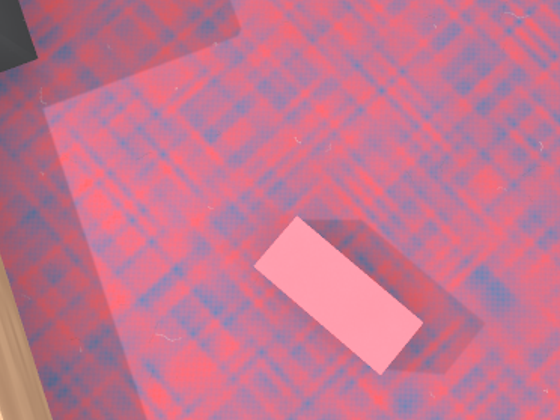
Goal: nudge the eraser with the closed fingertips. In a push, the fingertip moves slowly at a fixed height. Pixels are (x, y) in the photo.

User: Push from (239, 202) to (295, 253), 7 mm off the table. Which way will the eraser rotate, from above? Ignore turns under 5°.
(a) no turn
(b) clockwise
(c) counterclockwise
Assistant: a
